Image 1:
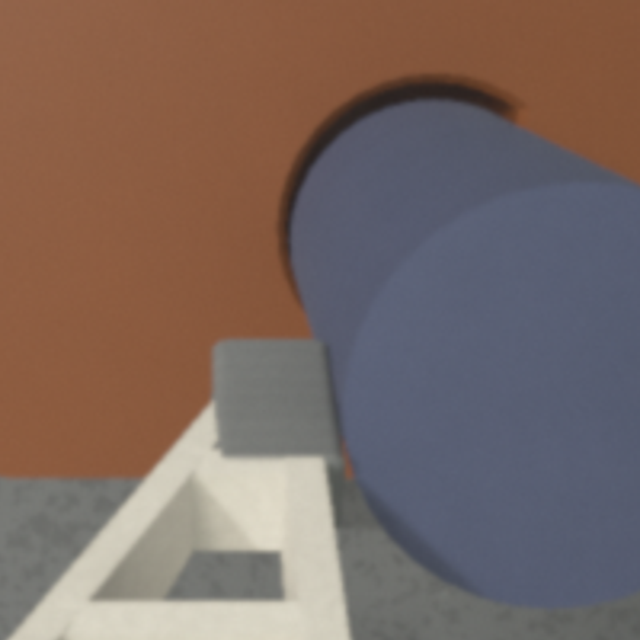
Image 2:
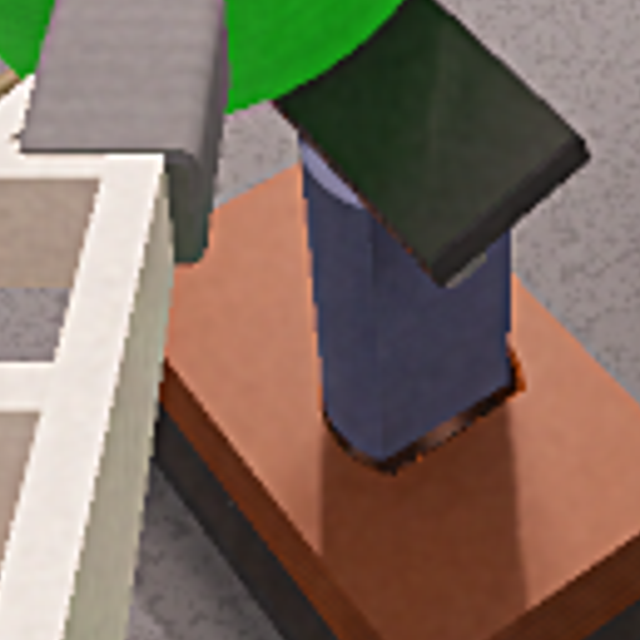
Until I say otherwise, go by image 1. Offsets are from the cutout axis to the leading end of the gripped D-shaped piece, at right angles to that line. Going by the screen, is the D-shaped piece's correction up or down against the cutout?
The correction is up on the screen.
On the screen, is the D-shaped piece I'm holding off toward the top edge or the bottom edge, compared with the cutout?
bottom
